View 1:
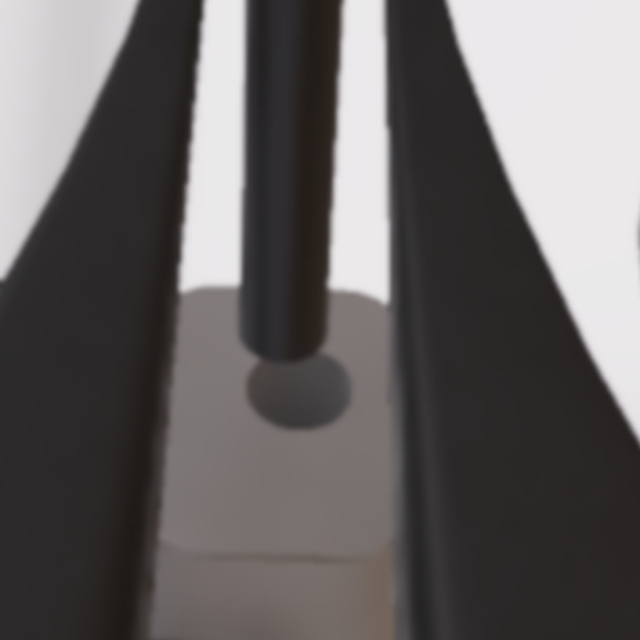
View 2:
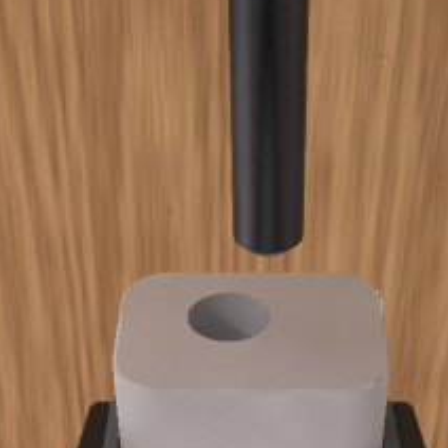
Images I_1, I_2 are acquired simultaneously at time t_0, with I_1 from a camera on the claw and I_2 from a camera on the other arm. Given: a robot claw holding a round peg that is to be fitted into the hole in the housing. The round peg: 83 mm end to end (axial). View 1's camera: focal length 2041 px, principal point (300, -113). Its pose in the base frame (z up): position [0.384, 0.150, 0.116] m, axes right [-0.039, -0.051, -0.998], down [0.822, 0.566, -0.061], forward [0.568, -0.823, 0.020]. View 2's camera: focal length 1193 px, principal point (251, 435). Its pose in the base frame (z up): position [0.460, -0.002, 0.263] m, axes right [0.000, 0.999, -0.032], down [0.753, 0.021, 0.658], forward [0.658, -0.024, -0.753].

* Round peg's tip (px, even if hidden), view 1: (282, 337)
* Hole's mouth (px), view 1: (299, 388)
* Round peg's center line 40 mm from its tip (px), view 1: (292, 49)
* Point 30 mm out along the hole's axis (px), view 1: (307, 196)
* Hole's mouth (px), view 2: (228, 316)
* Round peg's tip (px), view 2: (268, 242)
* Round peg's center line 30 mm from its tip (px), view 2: (268, 35)
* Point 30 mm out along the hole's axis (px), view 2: (226, 133)
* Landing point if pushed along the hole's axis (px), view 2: (267, 325)
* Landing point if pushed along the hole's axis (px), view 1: (279, 427)

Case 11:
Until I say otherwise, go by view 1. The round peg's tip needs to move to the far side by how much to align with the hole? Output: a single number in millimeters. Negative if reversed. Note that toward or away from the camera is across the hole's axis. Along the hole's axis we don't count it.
5.8

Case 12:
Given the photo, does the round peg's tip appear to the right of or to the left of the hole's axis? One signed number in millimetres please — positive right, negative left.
-2.1

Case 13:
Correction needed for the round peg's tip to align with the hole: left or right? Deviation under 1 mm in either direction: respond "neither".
Right
